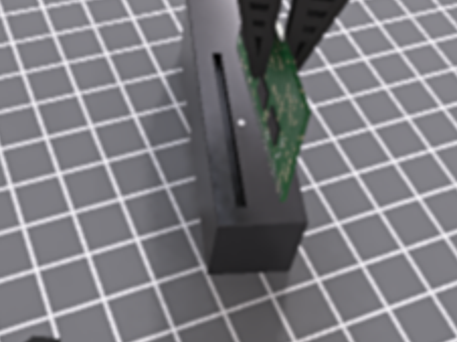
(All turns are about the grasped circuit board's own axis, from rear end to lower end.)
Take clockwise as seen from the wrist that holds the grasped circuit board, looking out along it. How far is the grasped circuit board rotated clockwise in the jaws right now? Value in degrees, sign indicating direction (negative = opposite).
-13
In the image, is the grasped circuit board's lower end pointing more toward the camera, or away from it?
away
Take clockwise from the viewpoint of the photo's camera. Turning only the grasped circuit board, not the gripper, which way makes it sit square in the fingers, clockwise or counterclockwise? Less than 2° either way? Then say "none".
clockwise
